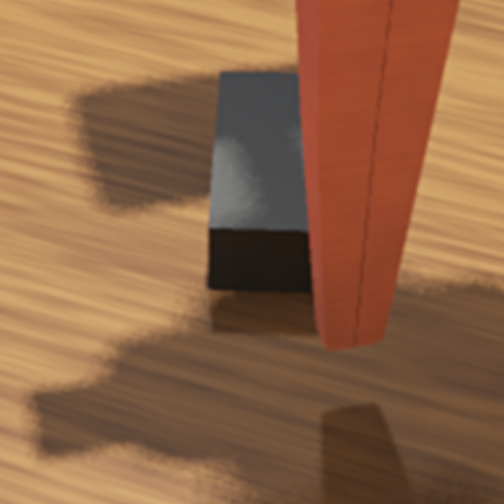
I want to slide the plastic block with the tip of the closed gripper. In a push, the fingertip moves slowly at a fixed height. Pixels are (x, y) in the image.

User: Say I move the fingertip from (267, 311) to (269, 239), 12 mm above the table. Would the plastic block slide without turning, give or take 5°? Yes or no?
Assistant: Yes
